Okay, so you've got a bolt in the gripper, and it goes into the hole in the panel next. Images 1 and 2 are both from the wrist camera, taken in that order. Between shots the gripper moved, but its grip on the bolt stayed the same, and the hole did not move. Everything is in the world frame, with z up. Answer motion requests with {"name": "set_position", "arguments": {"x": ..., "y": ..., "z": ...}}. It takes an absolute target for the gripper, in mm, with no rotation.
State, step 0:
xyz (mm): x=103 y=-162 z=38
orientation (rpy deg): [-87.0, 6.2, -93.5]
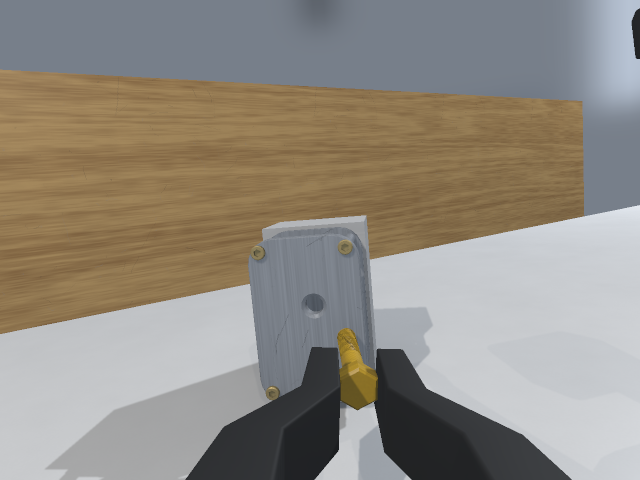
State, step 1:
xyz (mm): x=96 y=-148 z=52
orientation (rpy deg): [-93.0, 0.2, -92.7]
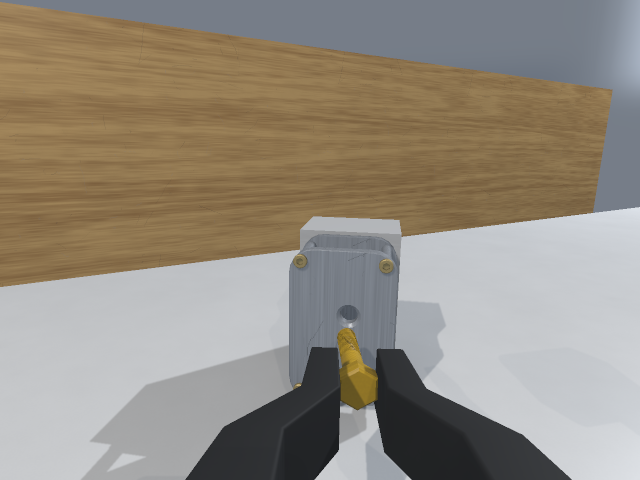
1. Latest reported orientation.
[-93.0, 0.2, -92.7]
